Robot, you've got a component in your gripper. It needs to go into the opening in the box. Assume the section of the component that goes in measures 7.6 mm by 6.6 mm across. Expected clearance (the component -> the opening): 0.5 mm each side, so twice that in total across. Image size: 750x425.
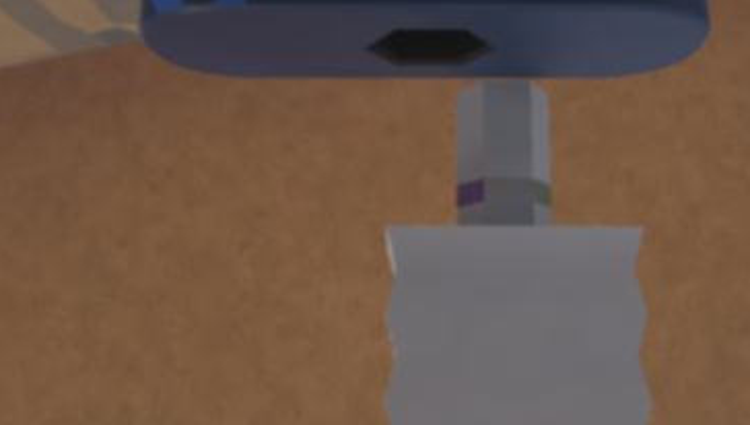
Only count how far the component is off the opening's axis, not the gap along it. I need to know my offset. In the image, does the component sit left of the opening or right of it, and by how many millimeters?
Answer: Right of it, 5 mm
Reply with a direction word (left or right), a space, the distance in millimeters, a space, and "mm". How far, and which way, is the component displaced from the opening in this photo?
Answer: right 5 mm
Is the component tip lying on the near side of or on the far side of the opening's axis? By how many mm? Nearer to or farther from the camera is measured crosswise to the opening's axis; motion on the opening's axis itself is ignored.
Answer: 11 mm to the far side
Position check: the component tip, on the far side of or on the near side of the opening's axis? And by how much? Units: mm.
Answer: 11 mm to the far side
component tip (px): (502, 91)
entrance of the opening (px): (430, 48)
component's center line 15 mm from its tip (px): (505, 274)
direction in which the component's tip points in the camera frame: [0.00, -0.98, 0.22]
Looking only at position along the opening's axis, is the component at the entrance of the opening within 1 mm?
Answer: yes
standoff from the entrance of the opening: 0 mm
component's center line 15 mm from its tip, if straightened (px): (505, 274)
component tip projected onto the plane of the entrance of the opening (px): (502, 89)
